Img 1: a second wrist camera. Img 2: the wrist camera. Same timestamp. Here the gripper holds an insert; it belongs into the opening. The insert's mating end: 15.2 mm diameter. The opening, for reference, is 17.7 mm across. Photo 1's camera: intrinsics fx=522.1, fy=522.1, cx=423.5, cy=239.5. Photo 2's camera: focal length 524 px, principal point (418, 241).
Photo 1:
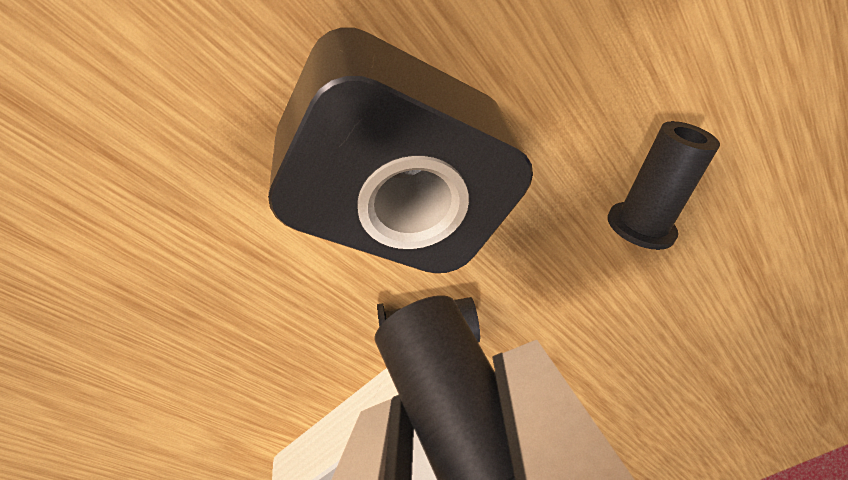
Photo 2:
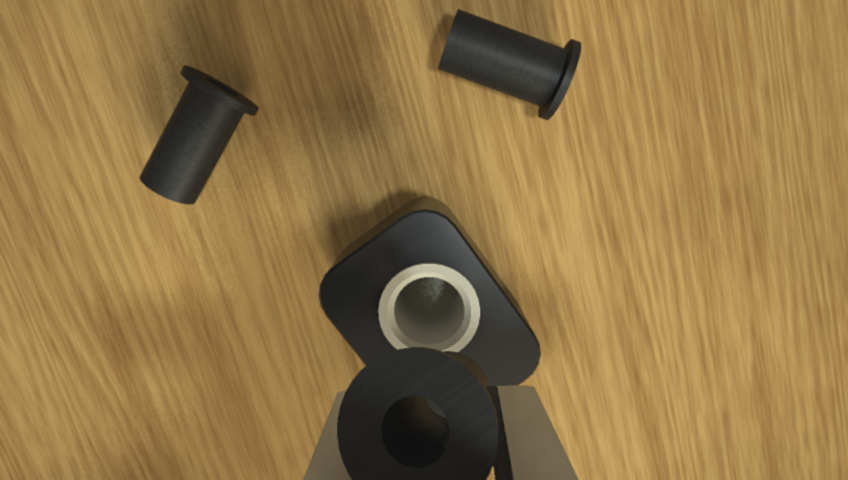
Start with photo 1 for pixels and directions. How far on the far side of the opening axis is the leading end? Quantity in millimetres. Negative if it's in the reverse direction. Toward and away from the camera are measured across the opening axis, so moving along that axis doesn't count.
-2.4

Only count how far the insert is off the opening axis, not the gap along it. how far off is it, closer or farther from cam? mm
closer, 2.4 mm

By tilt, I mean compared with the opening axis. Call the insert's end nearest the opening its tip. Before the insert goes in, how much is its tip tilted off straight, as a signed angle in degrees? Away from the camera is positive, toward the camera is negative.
-16°

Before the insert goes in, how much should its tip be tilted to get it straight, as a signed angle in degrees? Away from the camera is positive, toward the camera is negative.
+16°

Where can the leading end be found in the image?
(415, 322)

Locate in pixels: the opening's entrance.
(414, 207)

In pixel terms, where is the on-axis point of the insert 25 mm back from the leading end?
(487, 463)

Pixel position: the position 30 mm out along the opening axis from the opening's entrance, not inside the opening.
(437, 306)

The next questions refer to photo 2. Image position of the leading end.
(448, 393)

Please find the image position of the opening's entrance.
(429, 313)

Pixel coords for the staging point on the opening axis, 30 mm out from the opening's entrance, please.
(429, 365)

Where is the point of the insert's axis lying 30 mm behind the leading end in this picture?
(417, 429)

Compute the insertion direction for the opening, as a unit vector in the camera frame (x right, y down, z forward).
[0.02, -0.20, 0.98]

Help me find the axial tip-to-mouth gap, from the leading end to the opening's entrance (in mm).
34.5 mm

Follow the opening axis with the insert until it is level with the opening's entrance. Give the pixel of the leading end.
(443, 326)

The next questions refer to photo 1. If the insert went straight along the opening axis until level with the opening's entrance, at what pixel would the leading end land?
(393, 202)
